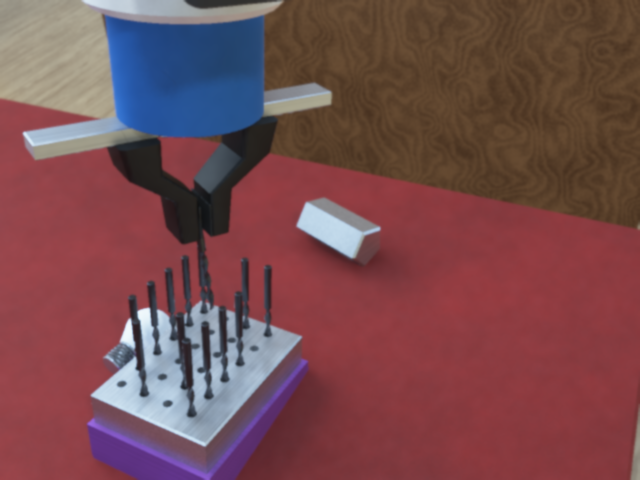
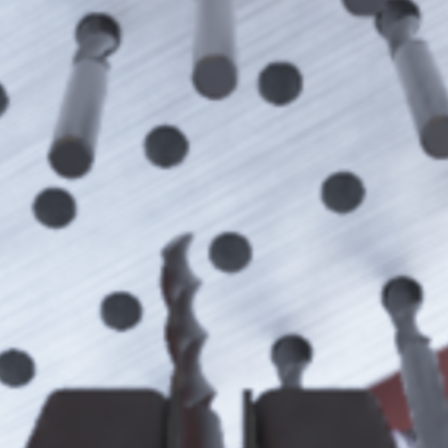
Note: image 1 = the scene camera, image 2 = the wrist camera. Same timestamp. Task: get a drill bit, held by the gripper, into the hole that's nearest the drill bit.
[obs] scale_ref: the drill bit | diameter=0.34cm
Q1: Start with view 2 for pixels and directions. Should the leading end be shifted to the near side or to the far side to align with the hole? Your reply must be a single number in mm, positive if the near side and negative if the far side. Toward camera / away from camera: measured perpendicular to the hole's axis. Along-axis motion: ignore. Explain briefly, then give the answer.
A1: View 2: leading end at [177, 245], hole at [165, 146]
View 1: leading end at [211, 307], hole at [217, 354]
Let g be the gap along the axis, d the offset away from view 2's camera, and s the offset to the right in view 2
s ≈ 1.5 mm
In view 2 it looks 7.9 mm out along the axis: 0.29 g + 0.96 d - 0.01 s = 7.9
In view 1 it looks 20.4 mm out along the axis: 0.77 g + 0.59 d - 0.22 s = 20.4
Solving: g = 26.8 mm, d = 0.1 mm
Final answer: 0.1
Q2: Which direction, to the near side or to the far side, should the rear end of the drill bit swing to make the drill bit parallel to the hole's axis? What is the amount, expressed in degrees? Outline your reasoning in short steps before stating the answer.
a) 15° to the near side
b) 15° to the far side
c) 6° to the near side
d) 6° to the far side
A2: Leading end at [177, 245]
20 mm back along its center line: [190, 365]
If it were straight, that would be at [172, 338]
The difference has a component of 26.7 px to the far side
At about 12.71 px/mm, that's 26.7 / 12.71 = 2.1 mm
Its rear end leans asin(2.1 / 20) = 6° that way, so its leading end points to the near side
Final answer: c
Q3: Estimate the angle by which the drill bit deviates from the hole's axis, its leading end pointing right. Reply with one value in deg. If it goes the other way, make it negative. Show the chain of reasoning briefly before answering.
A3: Leading end at [177, 245]
20 mm back along its center line: [190, 365]
If it were straight, that would be at [172, 338]
The difference has a component of 19.4 px right
At about 13.87 px/mm, that's 19.4 / 13.87 = 1.4 mm
Its rear end leans asin(1.4 / 20) = 4° that way, so its leading end points left
Final answer: -4
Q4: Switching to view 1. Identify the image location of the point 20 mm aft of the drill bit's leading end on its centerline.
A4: [205, 268]
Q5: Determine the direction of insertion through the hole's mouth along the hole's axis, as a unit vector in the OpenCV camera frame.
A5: [-0.04, 0.86, 0.51]
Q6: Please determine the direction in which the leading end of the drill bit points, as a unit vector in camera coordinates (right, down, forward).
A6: [0.07, 0.89, 0.45]
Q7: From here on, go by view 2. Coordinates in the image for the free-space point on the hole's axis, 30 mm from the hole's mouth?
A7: [157, 255]
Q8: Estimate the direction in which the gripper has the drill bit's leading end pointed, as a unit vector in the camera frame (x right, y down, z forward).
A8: [-0.06, -0.51, 0.86]
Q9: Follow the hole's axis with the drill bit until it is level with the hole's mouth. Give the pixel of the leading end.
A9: [181, 150]
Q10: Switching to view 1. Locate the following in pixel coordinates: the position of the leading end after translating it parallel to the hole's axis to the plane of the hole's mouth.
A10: [214, 355]
